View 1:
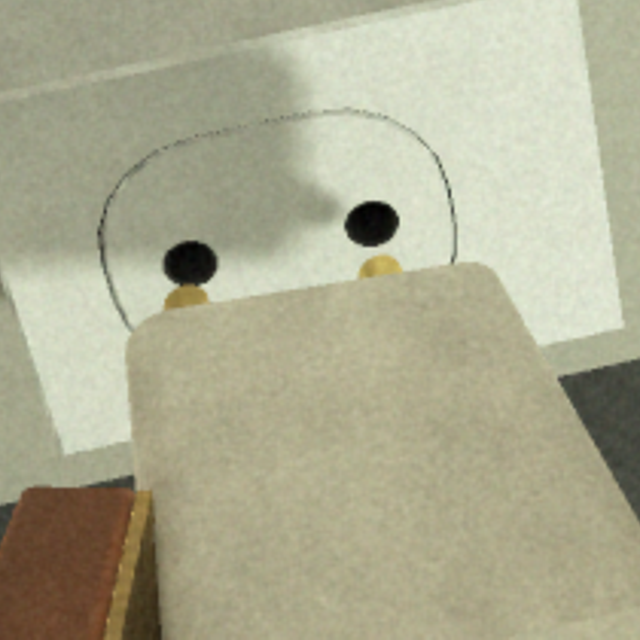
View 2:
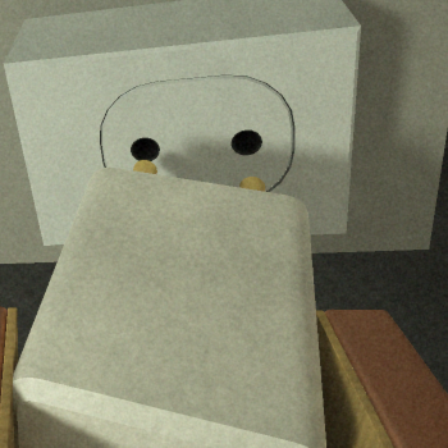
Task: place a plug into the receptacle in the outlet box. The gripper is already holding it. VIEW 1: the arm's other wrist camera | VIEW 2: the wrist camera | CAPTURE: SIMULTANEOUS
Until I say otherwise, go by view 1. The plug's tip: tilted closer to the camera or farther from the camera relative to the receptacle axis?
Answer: farther

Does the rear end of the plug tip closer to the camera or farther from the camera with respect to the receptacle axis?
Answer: closer

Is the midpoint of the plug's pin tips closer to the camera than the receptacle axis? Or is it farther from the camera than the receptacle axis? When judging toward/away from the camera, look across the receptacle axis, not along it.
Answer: closer

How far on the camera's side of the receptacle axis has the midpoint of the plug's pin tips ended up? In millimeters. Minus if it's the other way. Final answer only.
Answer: +1.1

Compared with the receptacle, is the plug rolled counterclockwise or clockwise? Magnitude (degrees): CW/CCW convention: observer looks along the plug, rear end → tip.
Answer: clockwise, 9.9°

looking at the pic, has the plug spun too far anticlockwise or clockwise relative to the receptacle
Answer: clockwise

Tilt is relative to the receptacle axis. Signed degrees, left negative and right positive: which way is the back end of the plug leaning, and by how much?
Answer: +8.1°

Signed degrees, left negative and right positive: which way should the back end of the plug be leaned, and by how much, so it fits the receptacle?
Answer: -8.1°
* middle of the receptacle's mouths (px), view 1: (281, 244)
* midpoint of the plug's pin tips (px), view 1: (283, 286)
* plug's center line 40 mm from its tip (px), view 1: (386, 588)
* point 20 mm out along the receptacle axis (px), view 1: (292, 371)
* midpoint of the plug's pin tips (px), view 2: (198, 176)
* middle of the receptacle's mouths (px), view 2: (195, 146)
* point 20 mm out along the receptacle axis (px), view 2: (201, 209)
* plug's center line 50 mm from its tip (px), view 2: (160, 415)
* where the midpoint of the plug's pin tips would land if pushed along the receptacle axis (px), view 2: (195, 151)
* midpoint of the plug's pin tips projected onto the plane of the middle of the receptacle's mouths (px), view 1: (279, 235)
